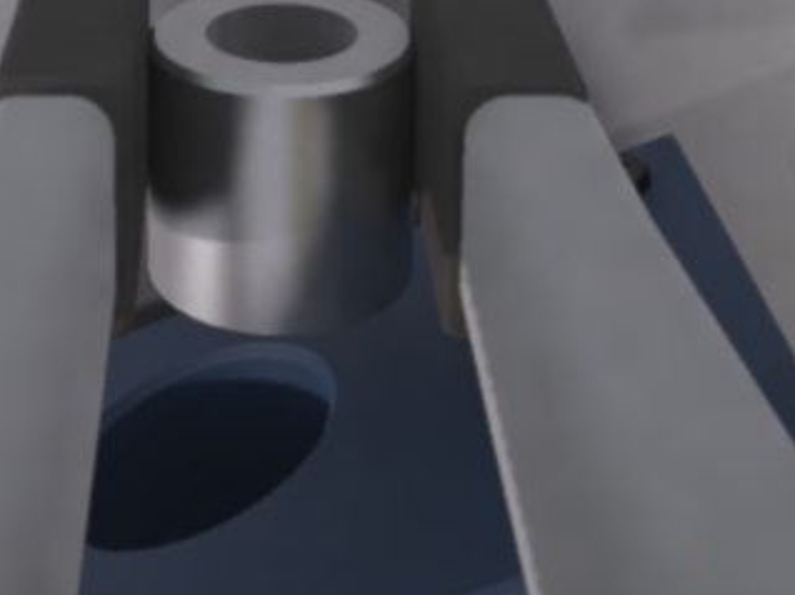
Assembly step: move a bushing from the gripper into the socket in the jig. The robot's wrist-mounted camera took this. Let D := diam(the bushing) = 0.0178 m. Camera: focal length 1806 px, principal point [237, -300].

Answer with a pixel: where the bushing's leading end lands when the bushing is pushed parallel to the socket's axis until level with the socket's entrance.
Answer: [322, 360]

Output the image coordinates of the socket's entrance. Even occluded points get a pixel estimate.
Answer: [193, 439]

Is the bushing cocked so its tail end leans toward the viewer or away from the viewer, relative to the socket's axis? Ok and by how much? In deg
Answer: 6° toward

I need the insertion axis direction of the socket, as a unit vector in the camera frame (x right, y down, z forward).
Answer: [0.37, 0.91, 0.17]

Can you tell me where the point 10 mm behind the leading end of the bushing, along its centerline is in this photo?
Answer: [281, 125]

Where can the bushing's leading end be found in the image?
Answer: [280, 262]

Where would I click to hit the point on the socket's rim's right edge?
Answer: [320, 375]

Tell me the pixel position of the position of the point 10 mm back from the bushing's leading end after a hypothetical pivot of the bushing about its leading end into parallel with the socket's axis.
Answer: [224, 133]

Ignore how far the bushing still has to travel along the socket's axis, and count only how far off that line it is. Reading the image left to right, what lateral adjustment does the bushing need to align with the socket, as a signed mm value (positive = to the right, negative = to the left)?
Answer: -10 mm

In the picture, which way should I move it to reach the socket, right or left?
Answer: left

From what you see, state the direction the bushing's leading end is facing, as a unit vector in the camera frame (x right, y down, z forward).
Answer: [0.00, 0.98, 0.21]

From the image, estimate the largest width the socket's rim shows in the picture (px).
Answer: 290

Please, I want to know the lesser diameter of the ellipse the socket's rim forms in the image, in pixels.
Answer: 150

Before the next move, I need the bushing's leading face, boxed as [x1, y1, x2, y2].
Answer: [149, 199, 412, 334]

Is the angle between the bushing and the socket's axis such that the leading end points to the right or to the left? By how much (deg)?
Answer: 21° left

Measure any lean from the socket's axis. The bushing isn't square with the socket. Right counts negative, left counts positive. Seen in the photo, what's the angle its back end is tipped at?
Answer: -21°

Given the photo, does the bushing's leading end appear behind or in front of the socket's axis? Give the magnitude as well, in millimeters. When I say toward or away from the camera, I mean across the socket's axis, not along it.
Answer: 2 mm behind

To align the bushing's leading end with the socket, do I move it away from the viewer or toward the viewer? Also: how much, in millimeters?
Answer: 2 mm toward
